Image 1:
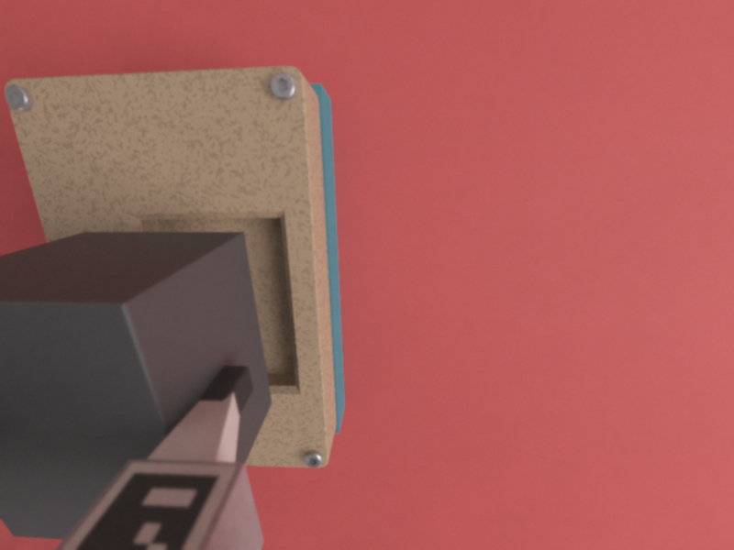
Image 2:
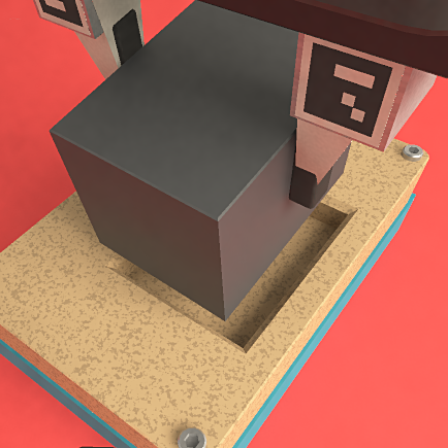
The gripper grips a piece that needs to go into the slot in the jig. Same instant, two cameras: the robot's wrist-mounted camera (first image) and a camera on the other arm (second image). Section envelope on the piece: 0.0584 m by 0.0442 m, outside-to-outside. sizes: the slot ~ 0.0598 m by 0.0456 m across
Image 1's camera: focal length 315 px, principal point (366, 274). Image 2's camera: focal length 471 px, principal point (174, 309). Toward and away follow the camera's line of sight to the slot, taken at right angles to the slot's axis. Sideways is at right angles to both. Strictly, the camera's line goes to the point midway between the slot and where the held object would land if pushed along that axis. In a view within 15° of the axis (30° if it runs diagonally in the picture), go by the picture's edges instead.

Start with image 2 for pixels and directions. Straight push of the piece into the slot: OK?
Not yet. Tilt the piece's back end 4° to the right and 6° further from the camera, pivoting on its leading end. Shift the piece 5 mm to the right and 1 mm nearer to the camera. Then slide it straight in.
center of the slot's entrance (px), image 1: (219, 309)
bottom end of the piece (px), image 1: (188, 325)
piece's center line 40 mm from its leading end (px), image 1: (64, 438)
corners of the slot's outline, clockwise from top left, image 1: (135, 220), (278, 217), (294, 389), (170, 387)
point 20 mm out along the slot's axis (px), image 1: (182, 336)
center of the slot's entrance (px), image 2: (235, 236)
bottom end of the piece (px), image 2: (221, 208)
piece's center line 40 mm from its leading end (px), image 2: (214, 88)
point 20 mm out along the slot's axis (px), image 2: (239, 186)
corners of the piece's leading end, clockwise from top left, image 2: (219, 119), (343, 173), (225, 322), (100, 243)
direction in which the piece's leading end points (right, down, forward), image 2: [0.13, 0.46, 0.88]
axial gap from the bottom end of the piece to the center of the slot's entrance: 10 mm
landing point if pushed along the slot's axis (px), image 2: (220, 232)
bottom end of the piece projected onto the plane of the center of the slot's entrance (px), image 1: (207, 313)

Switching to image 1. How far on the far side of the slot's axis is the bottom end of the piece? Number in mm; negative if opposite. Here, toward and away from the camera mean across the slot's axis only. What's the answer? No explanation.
4

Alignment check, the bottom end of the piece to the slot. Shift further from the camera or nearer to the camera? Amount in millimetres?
nearer, 4 mm
